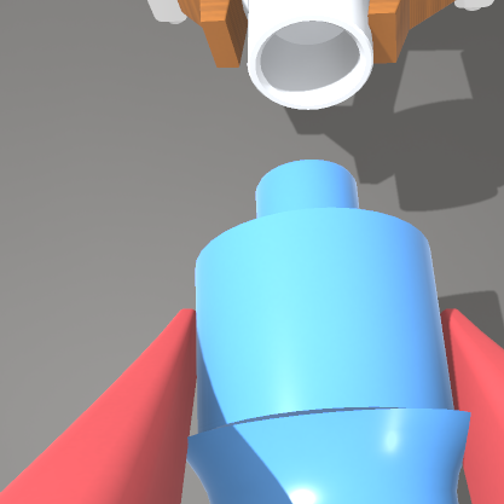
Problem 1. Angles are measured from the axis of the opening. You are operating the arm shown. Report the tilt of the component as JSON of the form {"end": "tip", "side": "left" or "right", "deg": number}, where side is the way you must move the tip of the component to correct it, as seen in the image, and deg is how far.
{"end": "tip", "side": "right", "deg": 3}

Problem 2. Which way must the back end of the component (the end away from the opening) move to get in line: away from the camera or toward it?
Toward it

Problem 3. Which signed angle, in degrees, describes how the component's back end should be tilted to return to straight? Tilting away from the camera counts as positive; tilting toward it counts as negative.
-3°

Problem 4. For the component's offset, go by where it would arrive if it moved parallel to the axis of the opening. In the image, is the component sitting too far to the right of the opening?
No

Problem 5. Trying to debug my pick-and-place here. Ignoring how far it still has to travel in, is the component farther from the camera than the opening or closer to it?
Farther

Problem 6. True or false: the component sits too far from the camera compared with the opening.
True
